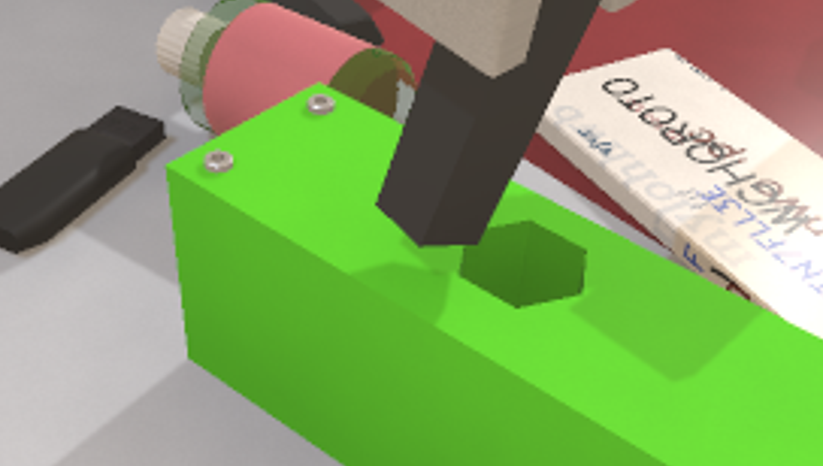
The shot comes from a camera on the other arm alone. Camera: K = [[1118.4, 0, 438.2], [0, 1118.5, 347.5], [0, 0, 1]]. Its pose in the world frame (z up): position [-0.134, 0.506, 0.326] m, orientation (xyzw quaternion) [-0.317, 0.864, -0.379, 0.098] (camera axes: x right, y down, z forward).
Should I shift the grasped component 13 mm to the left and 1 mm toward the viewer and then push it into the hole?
No. That move goes the wrong way. Tilt the grasped component's top 13° to the left and 11° away from the viewer, pivoting on its leading end. Twist it 3° anticlockwise, as seen from its top. Move the grasped component 13 mm to the right and 1 mm toward the viewer. Then guide it straight in.
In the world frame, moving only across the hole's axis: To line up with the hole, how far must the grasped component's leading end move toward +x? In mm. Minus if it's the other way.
-12
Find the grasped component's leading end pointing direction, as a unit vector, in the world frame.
[0.29, -0.03, -0.96]
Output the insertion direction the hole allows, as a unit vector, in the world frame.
[0.00, 0.00, -1.00]
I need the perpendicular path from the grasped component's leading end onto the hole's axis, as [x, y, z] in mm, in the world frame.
[-11.7, -6.2, 0.0]
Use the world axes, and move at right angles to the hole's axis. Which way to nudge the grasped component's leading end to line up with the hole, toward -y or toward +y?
-y
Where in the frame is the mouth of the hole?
(523, 262)
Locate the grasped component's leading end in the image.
(433, 205)
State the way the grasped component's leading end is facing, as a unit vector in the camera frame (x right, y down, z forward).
[-0.28, 0.54, 0.80]
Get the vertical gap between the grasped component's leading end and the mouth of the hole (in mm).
7
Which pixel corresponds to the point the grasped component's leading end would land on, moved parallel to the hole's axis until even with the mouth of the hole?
(429, 246)
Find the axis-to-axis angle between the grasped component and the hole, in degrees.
17
